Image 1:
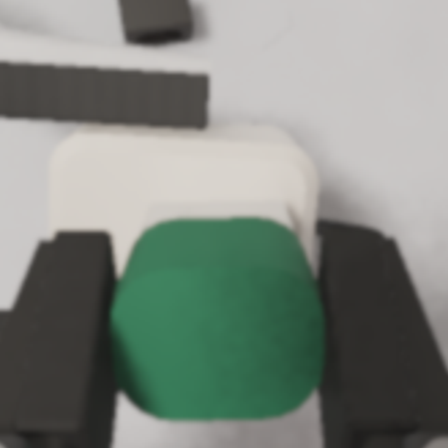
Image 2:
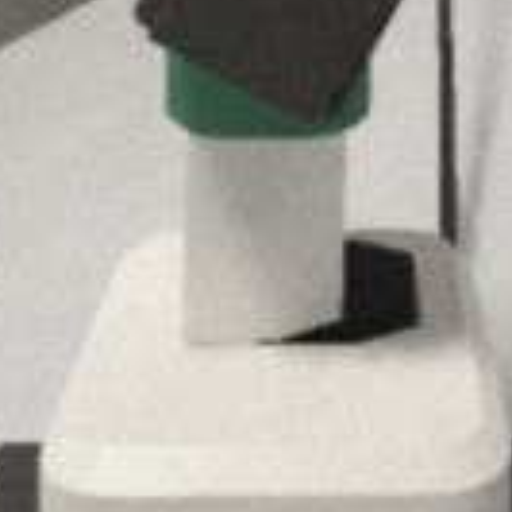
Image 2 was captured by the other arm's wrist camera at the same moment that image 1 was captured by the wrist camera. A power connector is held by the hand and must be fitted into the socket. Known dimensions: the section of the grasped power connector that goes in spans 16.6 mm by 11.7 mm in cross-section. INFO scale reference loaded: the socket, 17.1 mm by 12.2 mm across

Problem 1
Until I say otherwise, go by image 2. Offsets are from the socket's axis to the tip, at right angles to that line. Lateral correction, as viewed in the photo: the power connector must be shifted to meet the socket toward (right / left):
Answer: Right

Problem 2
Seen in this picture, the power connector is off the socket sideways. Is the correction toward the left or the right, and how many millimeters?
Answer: Toward the right, 6.4 mm

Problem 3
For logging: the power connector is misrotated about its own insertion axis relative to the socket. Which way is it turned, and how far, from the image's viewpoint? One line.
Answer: counterclockwise 5 degrees
